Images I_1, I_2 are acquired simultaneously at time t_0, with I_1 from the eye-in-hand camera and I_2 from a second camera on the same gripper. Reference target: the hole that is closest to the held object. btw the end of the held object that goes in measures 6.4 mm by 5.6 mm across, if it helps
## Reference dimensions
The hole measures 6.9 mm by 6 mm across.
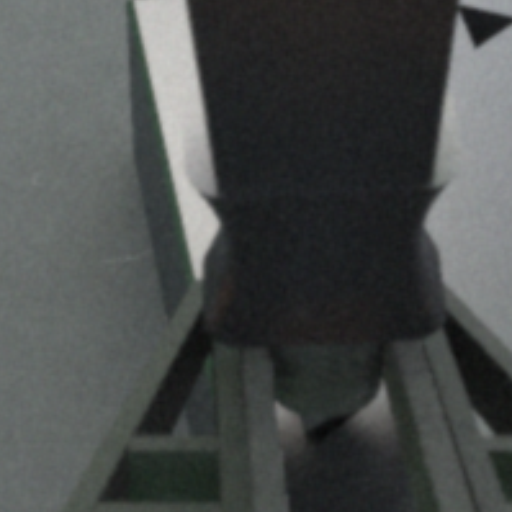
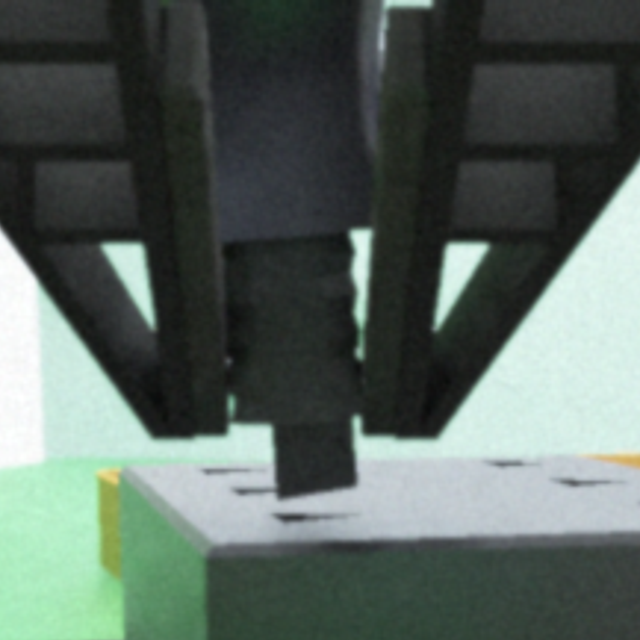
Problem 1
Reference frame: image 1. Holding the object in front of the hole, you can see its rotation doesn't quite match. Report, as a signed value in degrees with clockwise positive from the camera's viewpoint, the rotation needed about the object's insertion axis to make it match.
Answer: -9.9 degrees
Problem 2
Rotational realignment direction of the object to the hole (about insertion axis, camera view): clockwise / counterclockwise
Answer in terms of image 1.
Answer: counterclockwise
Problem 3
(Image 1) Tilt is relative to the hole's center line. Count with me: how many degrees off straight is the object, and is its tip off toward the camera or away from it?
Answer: 4.5 degrees, away from the camera.
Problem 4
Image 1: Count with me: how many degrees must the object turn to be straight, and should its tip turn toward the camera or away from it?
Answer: 4.5 degrees, toward the camera.
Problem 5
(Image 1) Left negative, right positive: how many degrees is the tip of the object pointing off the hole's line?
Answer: 3.0°
